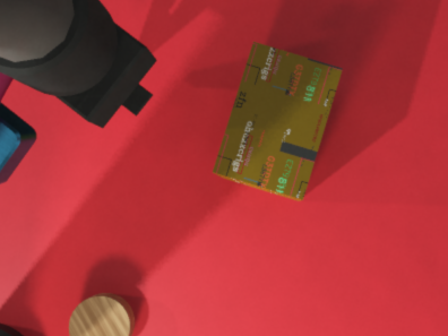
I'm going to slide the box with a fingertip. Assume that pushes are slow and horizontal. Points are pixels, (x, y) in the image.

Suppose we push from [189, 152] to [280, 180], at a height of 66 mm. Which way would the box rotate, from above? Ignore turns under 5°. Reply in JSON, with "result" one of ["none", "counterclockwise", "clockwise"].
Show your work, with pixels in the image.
In the image, it goes mostly right.
The center of mass is at [277, 127].
The push's line passes below the center of mass.
Pushing right, below the center of mass, turns it counterclockwise.
Answer: {"result": "counterclockwise"}
